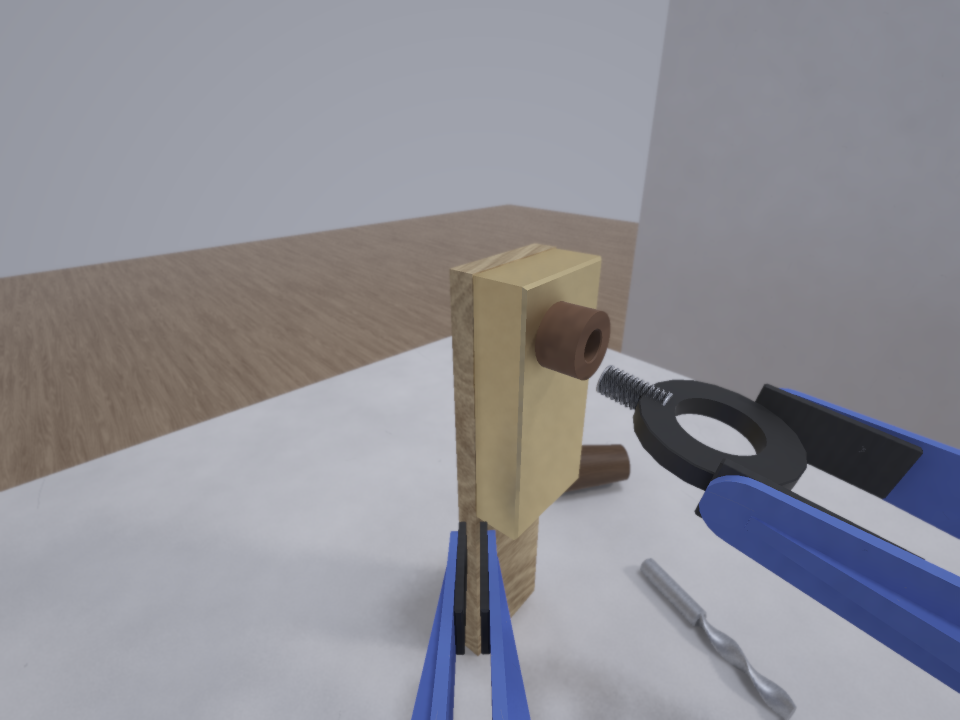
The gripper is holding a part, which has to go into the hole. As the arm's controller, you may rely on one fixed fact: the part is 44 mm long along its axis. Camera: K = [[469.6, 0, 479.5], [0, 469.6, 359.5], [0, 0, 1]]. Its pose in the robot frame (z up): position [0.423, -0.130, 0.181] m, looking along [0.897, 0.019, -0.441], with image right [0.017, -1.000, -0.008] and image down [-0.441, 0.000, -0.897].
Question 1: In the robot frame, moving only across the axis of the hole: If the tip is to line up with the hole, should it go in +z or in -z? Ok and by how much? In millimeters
+z, 7.4 mm
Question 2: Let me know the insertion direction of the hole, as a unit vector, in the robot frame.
[0.64, 0.77, 0.00]
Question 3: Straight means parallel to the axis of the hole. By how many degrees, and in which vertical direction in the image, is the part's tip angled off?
8° up
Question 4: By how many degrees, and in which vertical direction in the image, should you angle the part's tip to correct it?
8° down
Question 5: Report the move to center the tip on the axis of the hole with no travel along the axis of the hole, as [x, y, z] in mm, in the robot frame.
[0.4, -0.4, 7.4]
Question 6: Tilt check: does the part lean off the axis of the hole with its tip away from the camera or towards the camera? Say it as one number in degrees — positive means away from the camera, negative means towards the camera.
-6
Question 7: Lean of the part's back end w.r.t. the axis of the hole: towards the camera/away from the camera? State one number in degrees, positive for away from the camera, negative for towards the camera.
6
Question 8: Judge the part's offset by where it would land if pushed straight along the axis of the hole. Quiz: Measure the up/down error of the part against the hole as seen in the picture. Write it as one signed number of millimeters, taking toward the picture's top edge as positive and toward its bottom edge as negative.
-6.8 mm
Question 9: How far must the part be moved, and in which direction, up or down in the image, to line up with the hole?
6.8 mm up
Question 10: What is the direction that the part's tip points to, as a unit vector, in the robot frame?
[0.61, 0.77, 0.17]
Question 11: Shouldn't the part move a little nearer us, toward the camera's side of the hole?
Yes
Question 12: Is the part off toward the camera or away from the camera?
away from the camera
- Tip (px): [603, 378]
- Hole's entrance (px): [593, 346]
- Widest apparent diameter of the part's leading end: 31 px
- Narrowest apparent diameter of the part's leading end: 8 px
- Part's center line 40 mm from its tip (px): [778, 464]
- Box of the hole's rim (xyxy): [584, 330, 601, 362]
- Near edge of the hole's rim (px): [586, 343]
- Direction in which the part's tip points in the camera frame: [-0.77, -0.42, 0.49]
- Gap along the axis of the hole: 3.9 mm
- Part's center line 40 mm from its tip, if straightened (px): [789, 440]
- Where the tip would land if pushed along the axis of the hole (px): [589, 373]
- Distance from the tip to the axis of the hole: 7.4 mm
